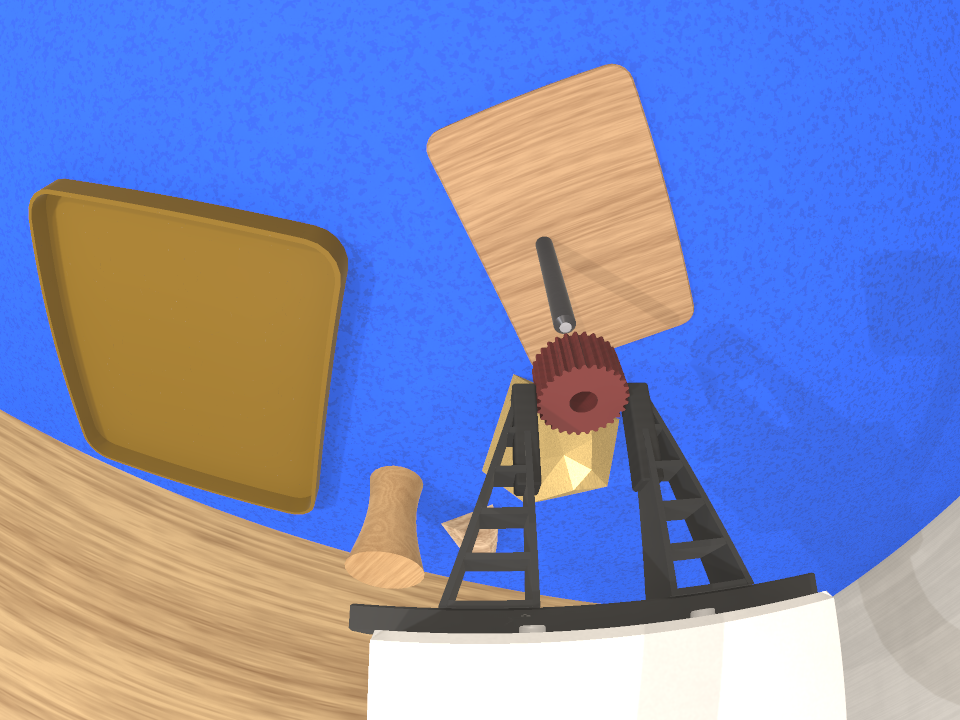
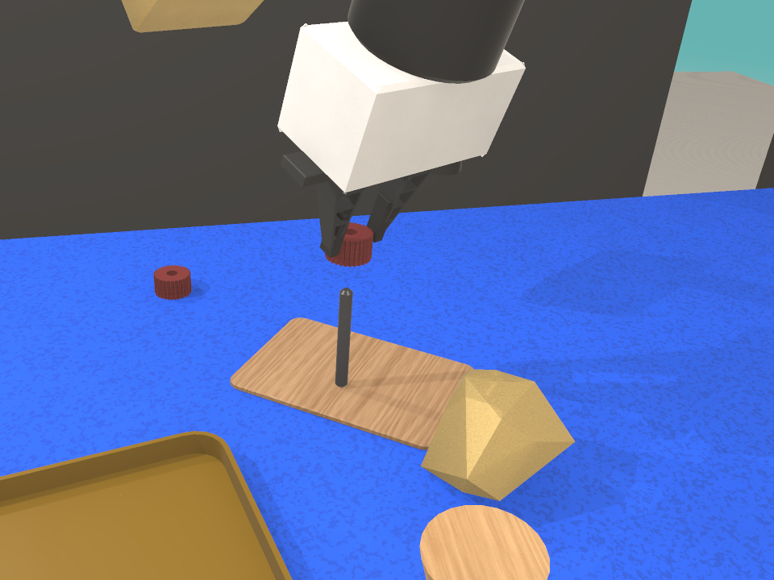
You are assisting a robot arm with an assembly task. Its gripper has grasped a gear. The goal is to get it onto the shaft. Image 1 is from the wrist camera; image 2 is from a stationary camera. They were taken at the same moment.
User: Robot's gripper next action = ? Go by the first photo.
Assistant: It's lined up and straight, so guide it straight on.
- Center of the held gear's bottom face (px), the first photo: [575, 367]
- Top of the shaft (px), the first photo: [565, 327]
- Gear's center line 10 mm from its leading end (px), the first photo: [581, 391]
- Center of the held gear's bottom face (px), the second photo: [348, 256]
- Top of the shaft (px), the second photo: [346, 289]
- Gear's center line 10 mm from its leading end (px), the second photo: [349, 239]
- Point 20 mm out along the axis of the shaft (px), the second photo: [348, 256]
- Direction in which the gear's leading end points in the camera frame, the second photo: [-0.08, 0.87, 0.48]
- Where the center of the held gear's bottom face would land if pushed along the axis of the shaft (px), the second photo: [346, 289]
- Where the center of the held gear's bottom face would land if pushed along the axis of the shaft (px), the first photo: [565, 327]
